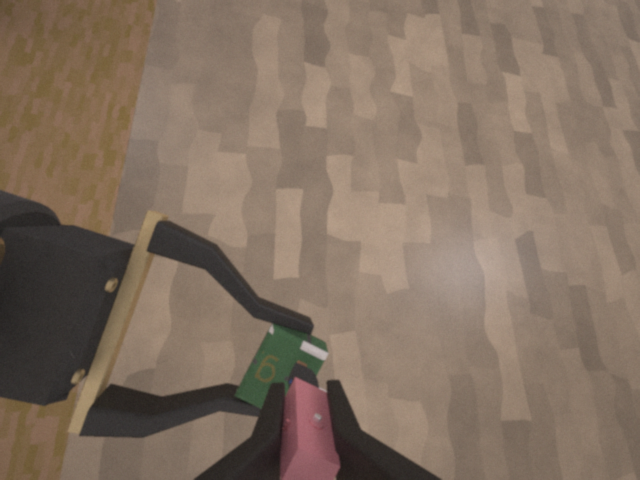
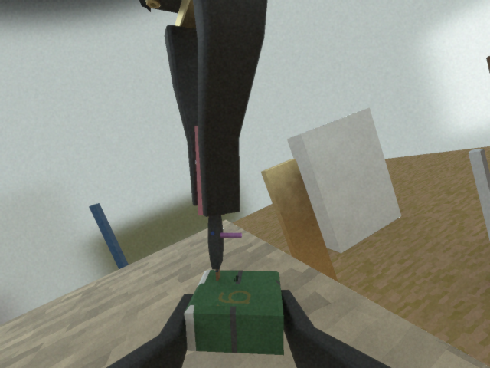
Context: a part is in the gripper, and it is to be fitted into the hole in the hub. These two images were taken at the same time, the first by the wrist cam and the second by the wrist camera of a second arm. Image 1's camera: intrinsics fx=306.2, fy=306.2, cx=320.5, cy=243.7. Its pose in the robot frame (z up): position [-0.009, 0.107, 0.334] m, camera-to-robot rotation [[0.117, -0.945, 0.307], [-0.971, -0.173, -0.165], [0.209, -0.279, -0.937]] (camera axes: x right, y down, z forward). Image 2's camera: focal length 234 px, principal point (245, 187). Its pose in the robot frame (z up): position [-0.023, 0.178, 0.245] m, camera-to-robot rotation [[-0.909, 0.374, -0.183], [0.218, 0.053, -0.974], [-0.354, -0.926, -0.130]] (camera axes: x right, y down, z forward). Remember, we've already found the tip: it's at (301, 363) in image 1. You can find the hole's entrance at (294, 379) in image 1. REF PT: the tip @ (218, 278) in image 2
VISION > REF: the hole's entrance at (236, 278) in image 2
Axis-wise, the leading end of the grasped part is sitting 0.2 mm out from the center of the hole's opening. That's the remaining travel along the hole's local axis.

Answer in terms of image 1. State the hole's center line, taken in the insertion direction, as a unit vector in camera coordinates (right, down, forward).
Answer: [-0.06, -0.01, 1.00]

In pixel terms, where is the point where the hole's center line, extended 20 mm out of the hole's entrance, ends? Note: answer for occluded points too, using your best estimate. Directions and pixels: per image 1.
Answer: (292, 405)

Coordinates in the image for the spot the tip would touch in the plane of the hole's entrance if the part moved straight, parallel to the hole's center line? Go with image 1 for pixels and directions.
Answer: (301, 363)

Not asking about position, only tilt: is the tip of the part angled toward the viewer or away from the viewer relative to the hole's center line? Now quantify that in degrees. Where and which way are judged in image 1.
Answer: toward, 1°

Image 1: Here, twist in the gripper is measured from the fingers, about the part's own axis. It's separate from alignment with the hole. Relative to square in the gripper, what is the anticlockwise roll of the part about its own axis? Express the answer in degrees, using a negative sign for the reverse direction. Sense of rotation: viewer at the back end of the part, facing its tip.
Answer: -29

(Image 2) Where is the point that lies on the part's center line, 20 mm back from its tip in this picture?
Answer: (215, 229)

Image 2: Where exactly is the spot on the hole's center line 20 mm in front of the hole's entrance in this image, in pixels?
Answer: (234, 230)

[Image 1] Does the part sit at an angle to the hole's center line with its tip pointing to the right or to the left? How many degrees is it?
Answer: left, 2°

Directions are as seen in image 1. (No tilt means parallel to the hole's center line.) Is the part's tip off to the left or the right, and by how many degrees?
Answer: The left, 2°

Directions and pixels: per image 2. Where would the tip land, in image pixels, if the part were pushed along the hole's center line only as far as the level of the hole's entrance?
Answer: (218, 278)

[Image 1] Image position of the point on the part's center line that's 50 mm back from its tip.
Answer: (308, 447)

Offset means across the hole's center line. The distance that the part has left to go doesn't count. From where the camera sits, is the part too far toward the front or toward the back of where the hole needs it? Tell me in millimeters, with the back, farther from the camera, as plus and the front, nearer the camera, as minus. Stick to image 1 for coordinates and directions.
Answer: -7 mm

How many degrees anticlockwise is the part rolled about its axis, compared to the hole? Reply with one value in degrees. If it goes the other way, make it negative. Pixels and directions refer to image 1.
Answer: 1

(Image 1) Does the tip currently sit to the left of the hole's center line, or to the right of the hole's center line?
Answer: right

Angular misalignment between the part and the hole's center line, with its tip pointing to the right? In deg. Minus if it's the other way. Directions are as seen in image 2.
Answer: 0
